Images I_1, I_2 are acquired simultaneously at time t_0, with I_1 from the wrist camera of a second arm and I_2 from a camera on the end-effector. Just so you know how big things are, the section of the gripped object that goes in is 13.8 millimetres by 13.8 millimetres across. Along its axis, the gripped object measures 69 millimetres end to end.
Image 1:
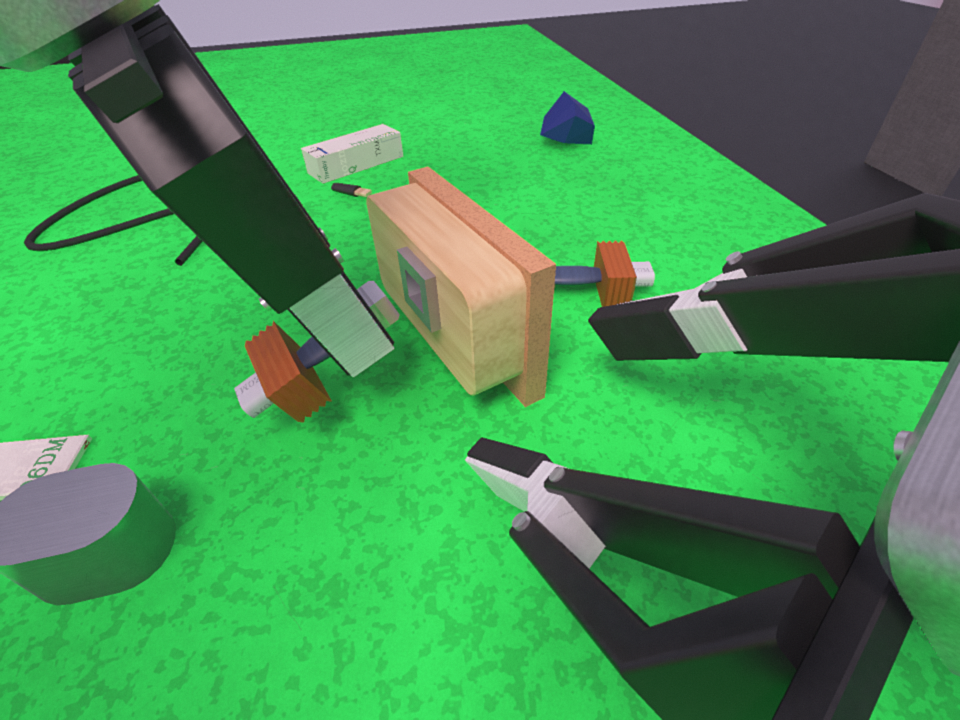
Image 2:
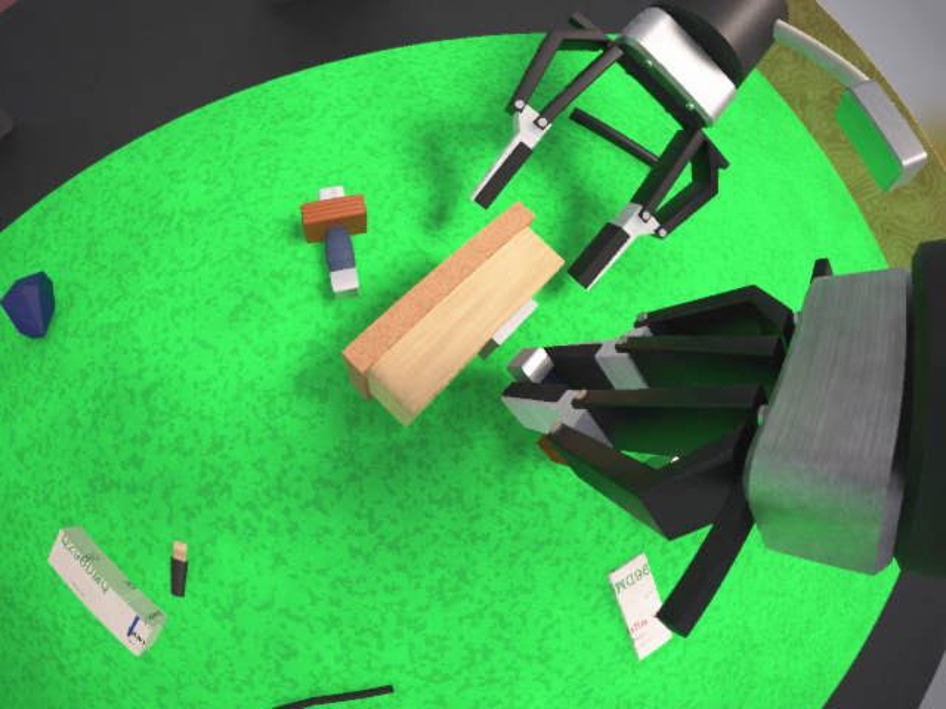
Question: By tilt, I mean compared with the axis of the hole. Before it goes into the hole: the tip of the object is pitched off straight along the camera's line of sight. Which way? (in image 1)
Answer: Toward the lens
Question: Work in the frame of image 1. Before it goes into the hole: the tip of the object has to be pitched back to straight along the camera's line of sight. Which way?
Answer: Away from the lens
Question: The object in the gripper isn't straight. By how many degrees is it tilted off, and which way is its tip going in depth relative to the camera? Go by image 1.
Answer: 12°, tip toward the camera
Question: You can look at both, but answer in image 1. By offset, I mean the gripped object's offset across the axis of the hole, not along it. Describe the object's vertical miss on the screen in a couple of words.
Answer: Too far up
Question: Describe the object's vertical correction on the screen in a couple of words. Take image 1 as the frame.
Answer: Move it down
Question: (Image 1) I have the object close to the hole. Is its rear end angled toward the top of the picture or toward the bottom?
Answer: Bottom
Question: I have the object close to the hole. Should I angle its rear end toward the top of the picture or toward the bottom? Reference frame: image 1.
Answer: Top
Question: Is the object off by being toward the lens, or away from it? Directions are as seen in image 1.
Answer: Away from the lens, 3.4 mm.
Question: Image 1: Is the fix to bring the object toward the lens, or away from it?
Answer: Toward the lens, 3.4 mm.
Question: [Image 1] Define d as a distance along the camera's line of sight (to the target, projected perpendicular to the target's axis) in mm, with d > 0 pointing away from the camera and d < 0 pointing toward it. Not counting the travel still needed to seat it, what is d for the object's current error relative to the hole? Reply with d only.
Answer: 3.4
